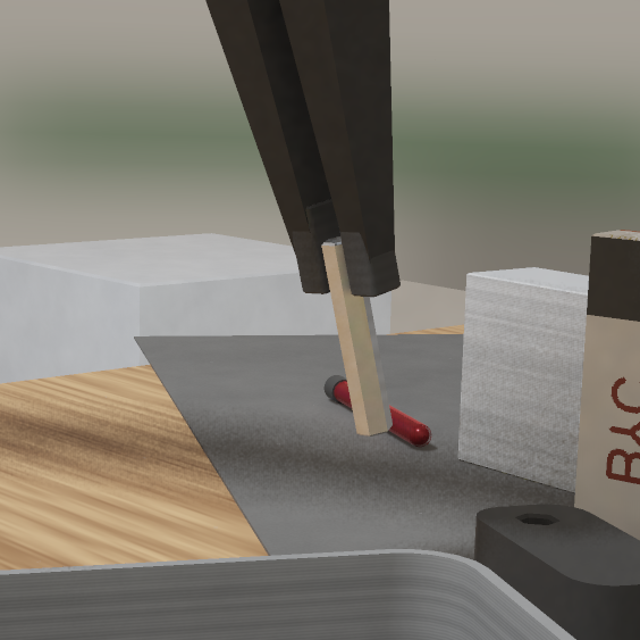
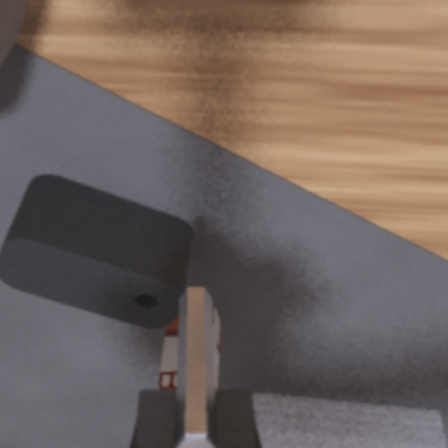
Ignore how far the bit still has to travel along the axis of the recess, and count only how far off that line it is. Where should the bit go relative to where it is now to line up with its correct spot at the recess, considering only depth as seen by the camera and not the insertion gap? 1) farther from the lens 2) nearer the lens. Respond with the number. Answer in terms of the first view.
1

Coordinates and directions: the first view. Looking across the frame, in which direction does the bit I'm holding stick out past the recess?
To the left.

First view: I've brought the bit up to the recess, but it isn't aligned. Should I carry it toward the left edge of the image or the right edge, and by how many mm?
The right edge, 37.3 mm

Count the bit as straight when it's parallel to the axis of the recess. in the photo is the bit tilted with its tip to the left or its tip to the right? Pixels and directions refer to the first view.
right

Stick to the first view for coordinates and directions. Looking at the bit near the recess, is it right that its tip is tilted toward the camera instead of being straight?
No
